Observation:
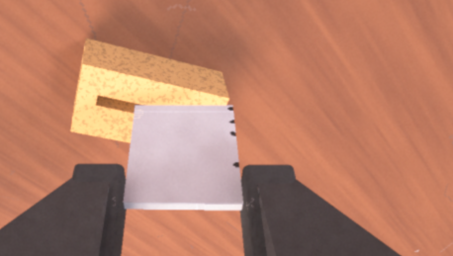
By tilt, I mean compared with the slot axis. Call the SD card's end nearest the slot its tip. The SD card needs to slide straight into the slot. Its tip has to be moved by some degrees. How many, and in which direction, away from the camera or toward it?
3 degrees, away from the camera.
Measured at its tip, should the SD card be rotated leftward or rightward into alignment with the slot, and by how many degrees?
Leftward, 6°
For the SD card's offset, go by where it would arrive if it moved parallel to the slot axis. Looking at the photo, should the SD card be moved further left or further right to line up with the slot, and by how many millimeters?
Further left, 11.0 mm
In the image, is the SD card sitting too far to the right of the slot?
Yes
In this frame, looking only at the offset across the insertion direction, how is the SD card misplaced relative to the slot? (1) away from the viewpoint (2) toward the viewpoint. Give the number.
2
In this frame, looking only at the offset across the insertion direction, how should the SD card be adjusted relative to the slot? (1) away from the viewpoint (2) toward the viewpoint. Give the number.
1
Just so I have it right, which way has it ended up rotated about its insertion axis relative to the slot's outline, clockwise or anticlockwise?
Anticlockwise
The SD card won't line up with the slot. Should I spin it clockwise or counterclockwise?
Spin it 18° clockwise.
